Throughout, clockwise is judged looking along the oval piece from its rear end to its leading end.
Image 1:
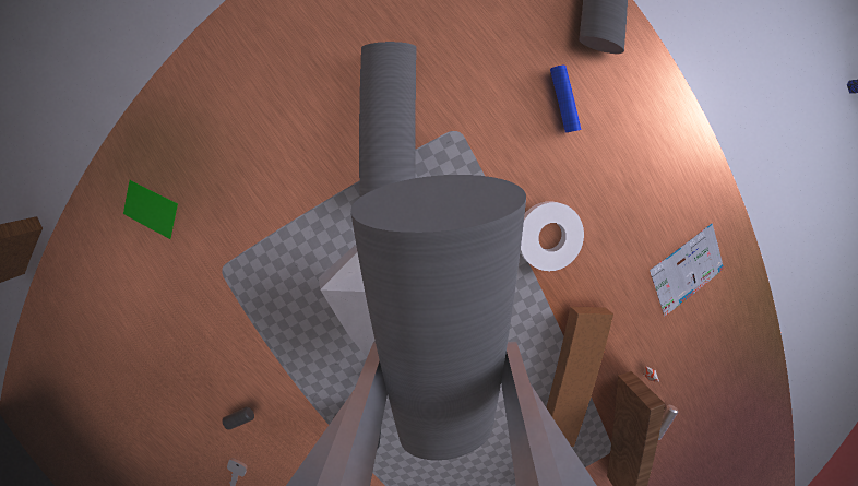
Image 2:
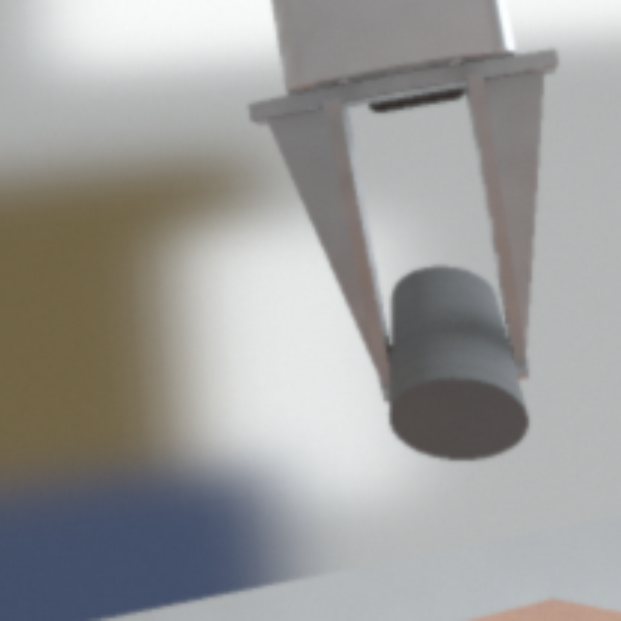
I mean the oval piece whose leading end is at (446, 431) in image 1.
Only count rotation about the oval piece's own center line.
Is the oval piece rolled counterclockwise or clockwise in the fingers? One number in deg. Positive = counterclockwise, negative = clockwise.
15

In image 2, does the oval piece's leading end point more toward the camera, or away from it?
toward

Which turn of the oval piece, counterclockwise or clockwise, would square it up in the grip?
clockwise
